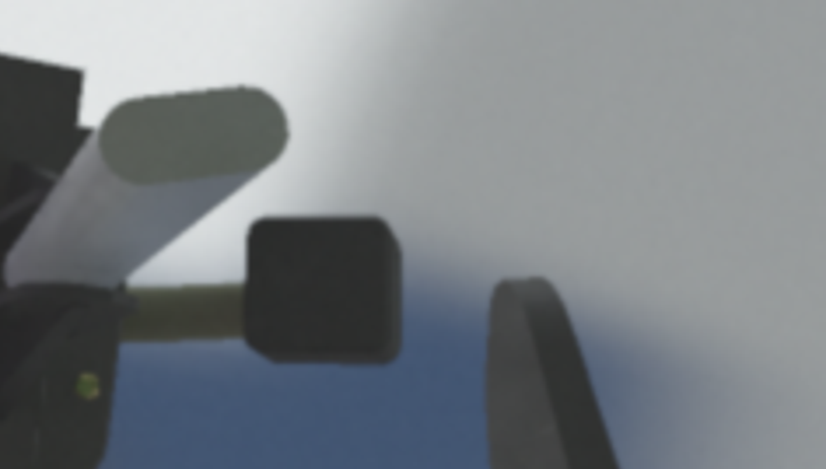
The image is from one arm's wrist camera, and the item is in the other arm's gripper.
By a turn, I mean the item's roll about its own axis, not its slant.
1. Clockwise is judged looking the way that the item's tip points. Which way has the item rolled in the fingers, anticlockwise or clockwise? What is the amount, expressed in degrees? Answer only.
Clockwise, 16°
